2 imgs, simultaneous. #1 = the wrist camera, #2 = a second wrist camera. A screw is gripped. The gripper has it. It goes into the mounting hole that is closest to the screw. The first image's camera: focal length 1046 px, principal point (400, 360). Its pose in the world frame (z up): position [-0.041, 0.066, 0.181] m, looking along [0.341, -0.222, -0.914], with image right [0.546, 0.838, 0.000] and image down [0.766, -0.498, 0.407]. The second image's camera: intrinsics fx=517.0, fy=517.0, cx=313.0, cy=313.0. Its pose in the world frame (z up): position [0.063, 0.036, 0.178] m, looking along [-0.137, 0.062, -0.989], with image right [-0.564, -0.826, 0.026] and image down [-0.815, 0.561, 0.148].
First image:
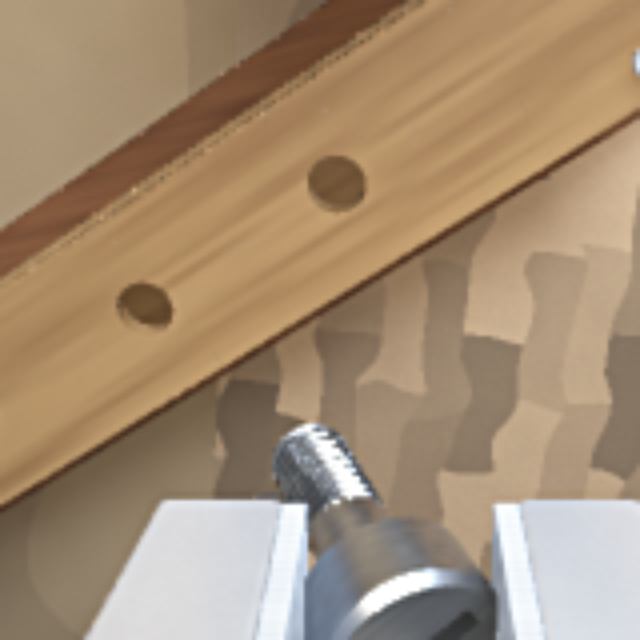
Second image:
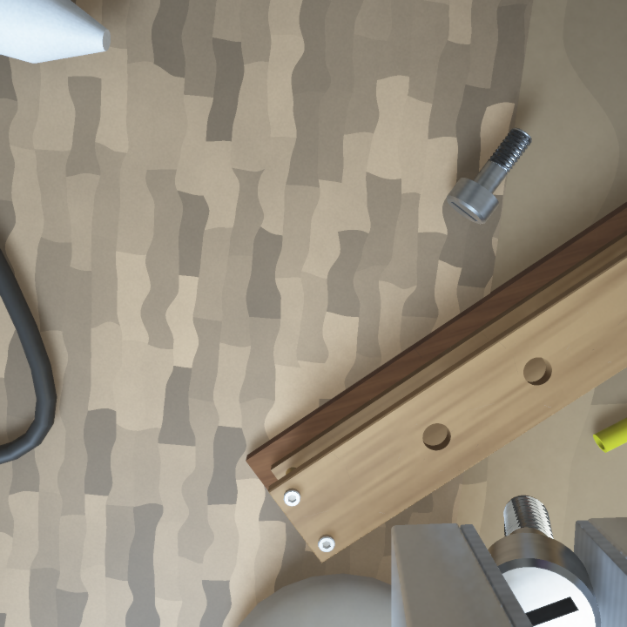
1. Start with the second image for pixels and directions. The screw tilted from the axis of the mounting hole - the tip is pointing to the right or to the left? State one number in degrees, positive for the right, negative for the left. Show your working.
Tip at (526, 514)
20 mm back along its center line: (532, 574)
If it were straight, that would be at (584, 586)
The difference has a component of 47.3 px to the left
At about 6.6 px/mm, that's 47.3 / 6.6 = 7.2 mm
Its tail end leans asin(7.2 / 20) = 21° that way, so its tip points to the right
Answer: 21

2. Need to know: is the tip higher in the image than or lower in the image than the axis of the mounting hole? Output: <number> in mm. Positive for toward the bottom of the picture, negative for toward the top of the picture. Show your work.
Tip at (526, 514), mounting hole at (436, 436)
Gap along the axis ≈ 64.8 mm
Pushed straight in, it lands at (435, 403)
Its miss has a component of 33.6 px toward the top of the picture
Scale that way ≈ 3.07 px/mm
Offset = 33.6 / 3.07 = 10.9 mm
Answer: -10.9

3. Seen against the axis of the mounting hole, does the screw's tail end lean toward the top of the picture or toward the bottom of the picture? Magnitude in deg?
Up, 3°
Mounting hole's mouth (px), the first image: (336, 184)
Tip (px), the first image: (308, 457)
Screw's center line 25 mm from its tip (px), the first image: (397, 617)
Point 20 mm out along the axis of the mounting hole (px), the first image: (328, 222)
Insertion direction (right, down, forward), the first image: [0.00, -0.41, 0.91]
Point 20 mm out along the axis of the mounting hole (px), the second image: (455, 464)
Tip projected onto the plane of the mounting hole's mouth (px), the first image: (341, 253)
